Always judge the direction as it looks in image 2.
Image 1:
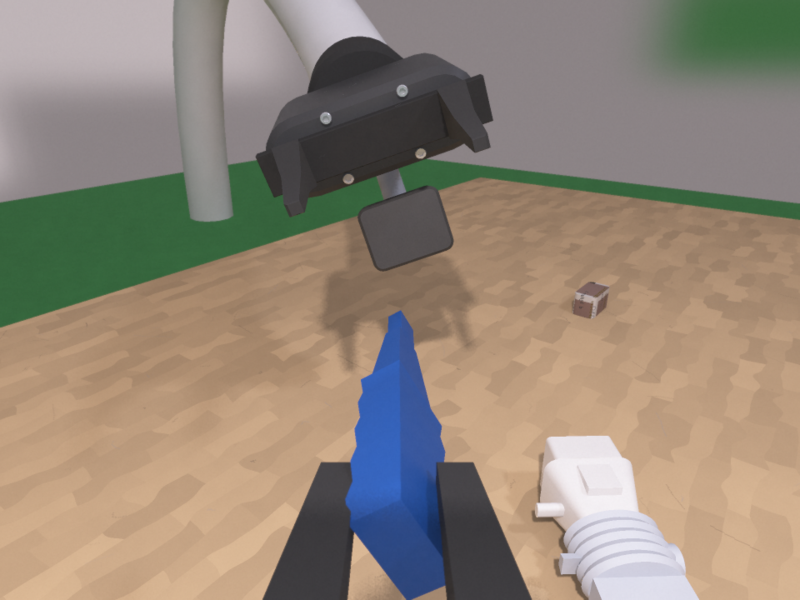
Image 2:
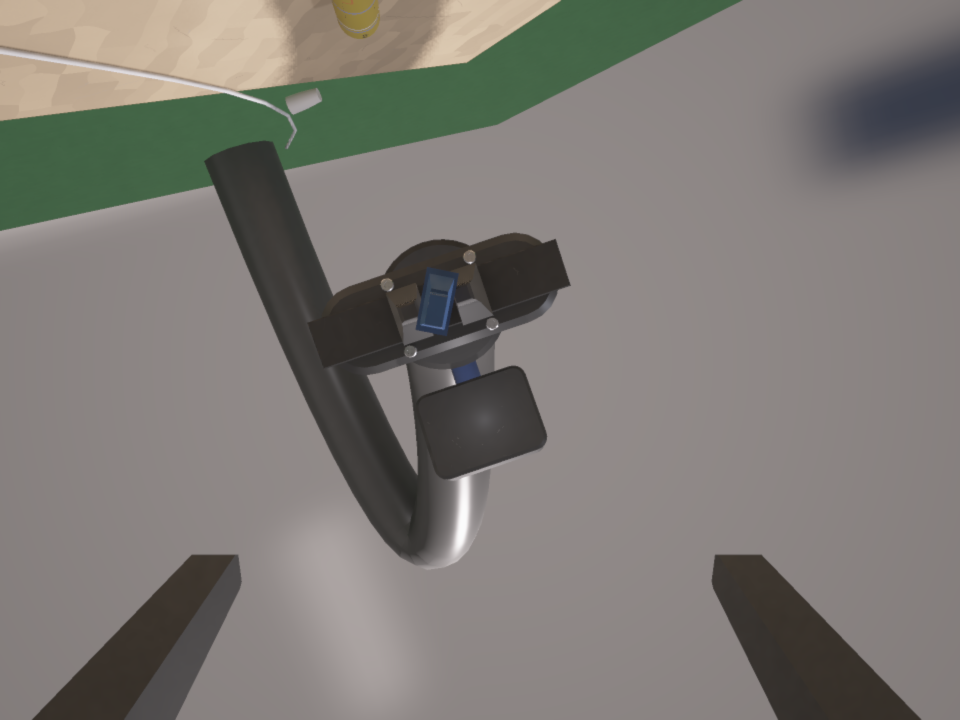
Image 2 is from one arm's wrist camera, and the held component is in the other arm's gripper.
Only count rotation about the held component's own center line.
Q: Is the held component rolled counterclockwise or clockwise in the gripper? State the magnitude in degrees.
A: Clockwise, 30°

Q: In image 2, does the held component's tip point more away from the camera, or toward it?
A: Toward
